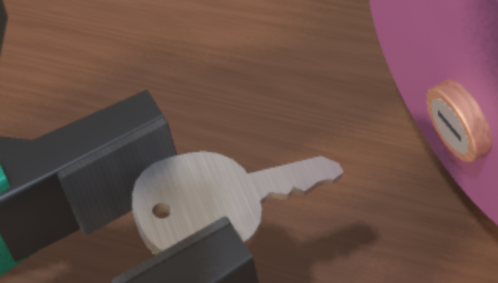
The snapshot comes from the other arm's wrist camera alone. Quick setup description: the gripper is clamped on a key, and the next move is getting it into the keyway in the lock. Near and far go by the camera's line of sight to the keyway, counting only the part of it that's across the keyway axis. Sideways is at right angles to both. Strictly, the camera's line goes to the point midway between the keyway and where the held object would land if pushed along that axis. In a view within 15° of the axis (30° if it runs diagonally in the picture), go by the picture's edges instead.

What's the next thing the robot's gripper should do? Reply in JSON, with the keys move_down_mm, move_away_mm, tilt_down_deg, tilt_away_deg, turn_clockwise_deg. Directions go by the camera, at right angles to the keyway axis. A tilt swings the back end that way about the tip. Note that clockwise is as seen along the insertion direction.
{"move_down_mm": 3.5, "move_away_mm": 7.4, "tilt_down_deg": 14, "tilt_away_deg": 8, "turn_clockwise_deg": 3}
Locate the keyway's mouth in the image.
(449, 126)
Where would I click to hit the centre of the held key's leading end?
(340, 170)
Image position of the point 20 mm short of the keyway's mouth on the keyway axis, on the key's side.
(379, 165)
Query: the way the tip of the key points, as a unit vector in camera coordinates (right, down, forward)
[0.92, -0.14, 0.37]
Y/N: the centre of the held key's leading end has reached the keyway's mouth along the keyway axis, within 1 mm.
no
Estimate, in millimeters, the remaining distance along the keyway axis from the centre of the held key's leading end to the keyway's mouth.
31 mm
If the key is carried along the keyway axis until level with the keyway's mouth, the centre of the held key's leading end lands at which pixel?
(451, 107)
